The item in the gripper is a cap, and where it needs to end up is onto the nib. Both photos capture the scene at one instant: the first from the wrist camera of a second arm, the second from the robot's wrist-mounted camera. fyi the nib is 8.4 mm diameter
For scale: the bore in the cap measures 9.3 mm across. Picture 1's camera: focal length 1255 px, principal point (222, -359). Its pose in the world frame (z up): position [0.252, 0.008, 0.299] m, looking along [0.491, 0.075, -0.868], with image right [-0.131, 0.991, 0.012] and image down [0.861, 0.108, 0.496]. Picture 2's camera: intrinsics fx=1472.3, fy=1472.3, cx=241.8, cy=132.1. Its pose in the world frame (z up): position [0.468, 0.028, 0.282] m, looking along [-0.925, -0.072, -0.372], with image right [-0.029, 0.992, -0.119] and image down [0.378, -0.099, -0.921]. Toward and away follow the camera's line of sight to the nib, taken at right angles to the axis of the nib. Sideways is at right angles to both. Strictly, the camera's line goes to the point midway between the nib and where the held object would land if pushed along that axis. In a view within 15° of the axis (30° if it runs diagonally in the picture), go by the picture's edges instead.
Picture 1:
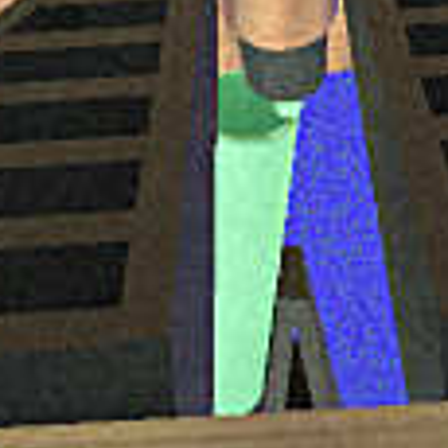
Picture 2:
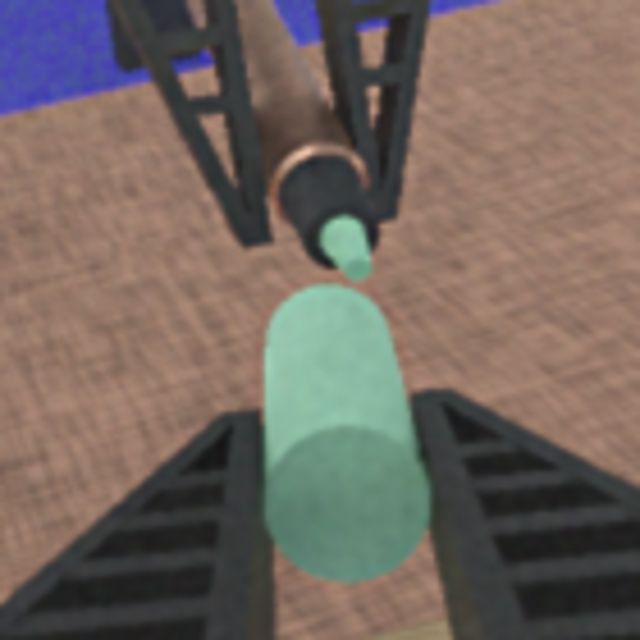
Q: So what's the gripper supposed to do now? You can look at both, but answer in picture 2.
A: Tilt the cap's tail end 4 degrees to the right and 21 degrees away from the viewer, pivoting on its leading end. Move the cap 5 mm to the right and 2 mm toward the viewer. Then guide it straight on.
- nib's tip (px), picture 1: (287, 105)
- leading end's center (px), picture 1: (242, 104)
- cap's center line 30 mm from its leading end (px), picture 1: (215, 342)
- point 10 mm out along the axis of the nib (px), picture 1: (292, 164)
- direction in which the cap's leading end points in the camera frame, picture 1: [0.09, -0.95, -0.30]
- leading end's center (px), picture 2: (328, 344)
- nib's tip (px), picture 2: (358, 269)
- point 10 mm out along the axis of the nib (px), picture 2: (388, 331)
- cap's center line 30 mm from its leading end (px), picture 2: (344, 477)
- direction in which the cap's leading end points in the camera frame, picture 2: [0.02, -0.17, 0.99]
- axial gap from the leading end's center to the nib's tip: 5 mm
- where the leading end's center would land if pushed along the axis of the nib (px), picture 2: (315, 312)
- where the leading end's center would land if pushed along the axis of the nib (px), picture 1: (239, 73)
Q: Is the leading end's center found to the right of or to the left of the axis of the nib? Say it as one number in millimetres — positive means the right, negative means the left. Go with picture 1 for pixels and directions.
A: -4
